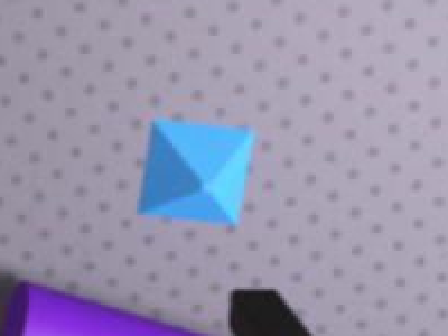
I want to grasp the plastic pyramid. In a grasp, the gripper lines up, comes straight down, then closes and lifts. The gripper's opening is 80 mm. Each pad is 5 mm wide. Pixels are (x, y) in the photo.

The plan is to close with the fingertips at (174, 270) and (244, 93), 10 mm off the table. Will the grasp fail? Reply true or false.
true
